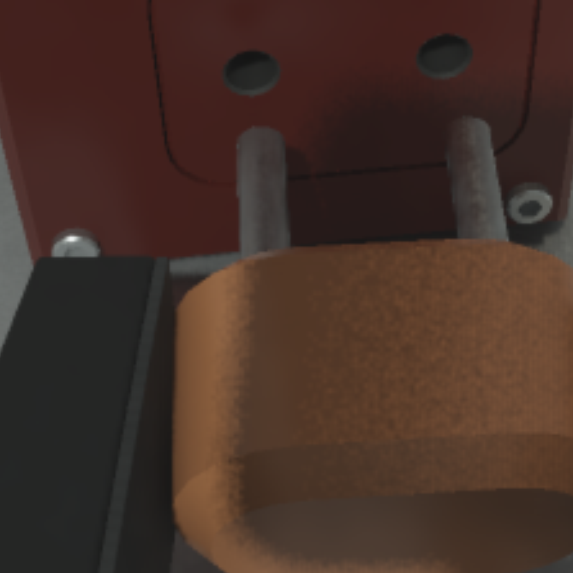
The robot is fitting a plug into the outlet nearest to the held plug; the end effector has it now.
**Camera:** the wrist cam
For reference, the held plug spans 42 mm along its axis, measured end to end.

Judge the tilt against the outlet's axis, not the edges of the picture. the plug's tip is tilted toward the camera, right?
yes
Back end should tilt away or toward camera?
toward
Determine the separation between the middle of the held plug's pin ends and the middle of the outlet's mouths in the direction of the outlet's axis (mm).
10 mm
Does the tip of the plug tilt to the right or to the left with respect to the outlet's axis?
Right
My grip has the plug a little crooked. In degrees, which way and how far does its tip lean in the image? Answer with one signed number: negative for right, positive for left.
-4.3°
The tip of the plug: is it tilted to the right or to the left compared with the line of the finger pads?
Left
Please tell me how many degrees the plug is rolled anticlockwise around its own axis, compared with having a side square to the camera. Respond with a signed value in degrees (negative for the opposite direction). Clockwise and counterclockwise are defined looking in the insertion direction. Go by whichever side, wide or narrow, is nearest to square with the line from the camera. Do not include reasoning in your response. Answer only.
-4.6
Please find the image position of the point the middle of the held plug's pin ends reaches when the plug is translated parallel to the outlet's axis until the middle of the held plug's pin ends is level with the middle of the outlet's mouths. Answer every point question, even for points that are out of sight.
[348, 64]
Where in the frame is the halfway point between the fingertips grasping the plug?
[391, 349]
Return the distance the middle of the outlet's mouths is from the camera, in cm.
13.8 cm
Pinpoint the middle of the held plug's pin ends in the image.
[363, 133]
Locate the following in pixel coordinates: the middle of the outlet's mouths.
[348, 64]
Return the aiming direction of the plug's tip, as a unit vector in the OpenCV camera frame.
[-0.08, -0.87, 0.49]
